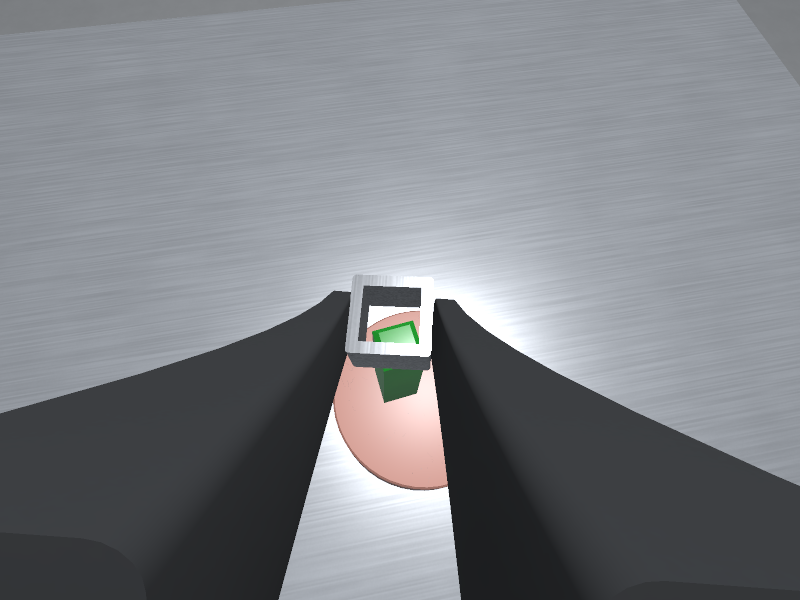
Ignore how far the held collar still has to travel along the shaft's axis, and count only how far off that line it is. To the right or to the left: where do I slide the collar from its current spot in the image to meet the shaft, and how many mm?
To the right, 2.0 mm
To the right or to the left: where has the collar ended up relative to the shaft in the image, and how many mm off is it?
To the left, 2.0 mm
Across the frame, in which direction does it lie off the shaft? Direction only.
left
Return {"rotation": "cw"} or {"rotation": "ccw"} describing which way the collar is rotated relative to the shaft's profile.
{"rotation": "cw"}
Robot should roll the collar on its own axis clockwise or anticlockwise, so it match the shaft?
anticlockwise
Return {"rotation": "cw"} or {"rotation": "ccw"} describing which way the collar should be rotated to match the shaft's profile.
{"rotation": "ccw"}
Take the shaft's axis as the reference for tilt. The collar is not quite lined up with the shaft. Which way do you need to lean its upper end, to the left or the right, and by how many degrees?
To the right, 4°
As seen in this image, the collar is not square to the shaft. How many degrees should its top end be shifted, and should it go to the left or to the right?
4 degrees, to the right
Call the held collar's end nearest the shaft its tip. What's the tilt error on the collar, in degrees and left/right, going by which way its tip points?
4° right
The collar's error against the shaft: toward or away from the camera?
Toward
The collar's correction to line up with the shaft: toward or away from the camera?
Away
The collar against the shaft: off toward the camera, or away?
toward the camera
